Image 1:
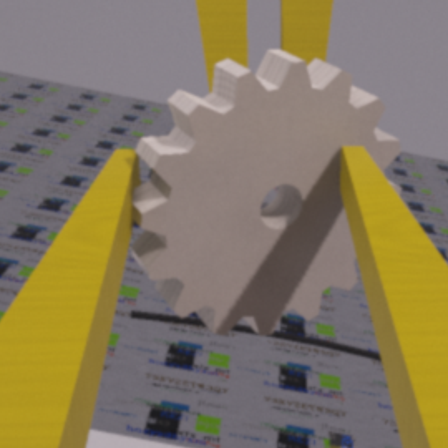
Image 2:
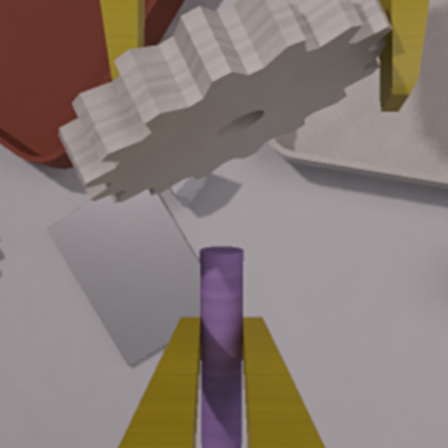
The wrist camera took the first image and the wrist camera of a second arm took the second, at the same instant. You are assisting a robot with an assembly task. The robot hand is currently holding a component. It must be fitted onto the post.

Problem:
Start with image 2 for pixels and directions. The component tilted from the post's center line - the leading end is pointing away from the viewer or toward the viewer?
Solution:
Toward
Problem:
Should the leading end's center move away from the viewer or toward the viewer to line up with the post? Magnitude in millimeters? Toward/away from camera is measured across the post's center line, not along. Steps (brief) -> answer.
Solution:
Image 2: leading end at [239, 124], post at [221, 250]
Image 1: leading end at [258, 188], post at [269, 265]
Let g be the gap along the axis, d the offset away from image 2's camera, and s the offset to the right in image 2
s ≈ 2.7 mm
In image 2 it looks 17.5 mm out along the axis: 0.98 g + 0.18 d = 17.5
In image 1 it looks -12.8 mm out along the axis: 0.21 g + 0.96 d - 0.17 s = -12.8
Solving: g = 21.1 mm, d = -17.5 mm
=> 17.5 mm away
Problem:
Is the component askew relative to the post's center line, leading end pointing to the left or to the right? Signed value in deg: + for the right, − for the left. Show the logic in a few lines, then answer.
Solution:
Leading end at [239, 124]
10 mm back along its center line: [208, 60]
If it were straight, that would be at [240, 48]
The difference has a component of 31.7 px to the left
At about 7.24 px/mm, that's 31.7 / 7.24 = 4.4 mm
Its tail end leans asin(4.4 / 10) = 26° that way, so its leading end points to the right
=> 26
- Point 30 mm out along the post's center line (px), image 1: [277, 304]
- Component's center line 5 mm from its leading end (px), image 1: [272, 199]
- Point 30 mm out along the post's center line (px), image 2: [221, 63]
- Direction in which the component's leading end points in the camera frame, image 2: [0.44, 0.90, 0.00]
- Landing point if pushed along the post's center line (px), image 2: [238, 271]
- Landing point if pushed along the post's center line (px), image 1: [256, 175]
